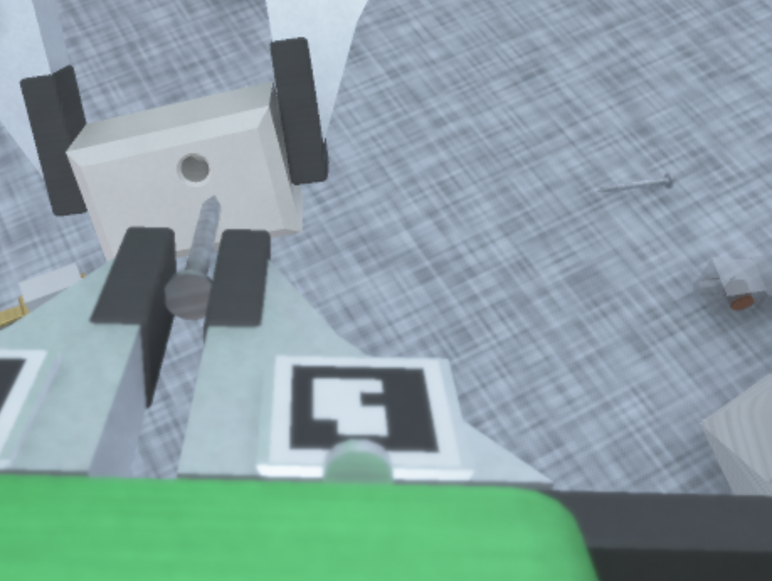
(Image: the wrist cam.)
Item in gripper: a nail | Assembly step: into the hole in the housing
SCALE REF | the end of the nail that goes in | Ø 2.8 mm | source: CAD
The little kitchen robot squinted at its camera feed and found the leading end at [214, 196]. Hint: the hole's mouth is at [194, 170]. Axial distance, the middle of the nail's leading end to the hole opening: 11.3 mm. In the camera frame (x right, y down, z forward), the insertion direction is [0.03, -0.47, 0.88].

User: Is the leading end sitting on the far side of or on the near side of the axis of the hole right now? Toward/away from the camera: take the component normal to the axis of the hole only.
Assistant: near side

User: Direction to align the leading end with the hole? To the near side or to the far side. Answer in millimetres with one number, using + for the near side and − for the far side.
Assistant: -1.7

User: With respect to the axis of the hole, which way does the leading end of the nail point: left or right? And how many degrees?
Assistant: 1° left
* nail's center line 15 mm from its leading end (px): [203, 242]
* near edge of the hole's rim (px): [198, 157]
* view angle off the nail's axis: 24°
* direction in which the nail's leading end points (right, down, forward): [0.01, -0.47, 0.88]
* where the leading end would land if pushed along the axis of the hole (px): [221, 168]
